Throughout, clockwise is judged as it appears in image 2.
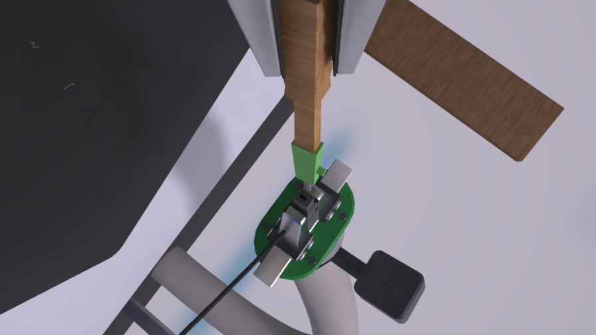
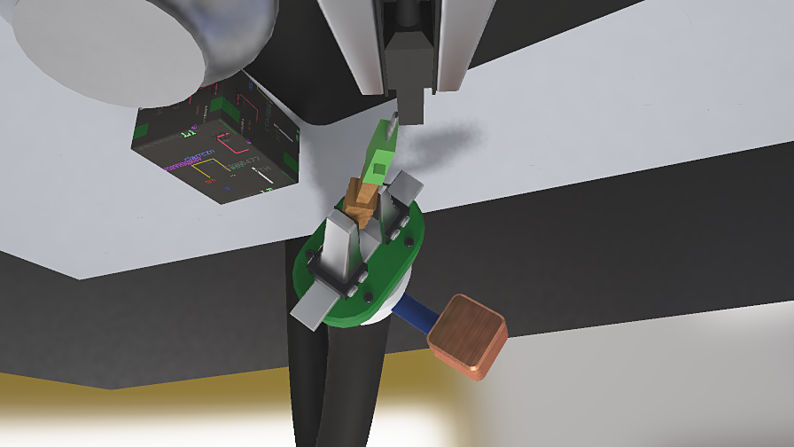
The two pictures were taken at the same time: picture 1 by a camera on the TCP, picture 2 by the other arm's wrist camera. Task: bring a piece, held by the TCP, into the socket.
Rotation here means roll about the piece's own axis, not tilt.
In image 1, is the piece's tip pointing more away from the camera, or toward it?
Away
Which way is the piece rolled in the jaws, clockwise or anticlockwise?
Anticlockwise
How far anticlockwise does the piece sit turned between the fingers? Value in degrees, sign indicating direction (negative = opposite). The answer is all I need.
30
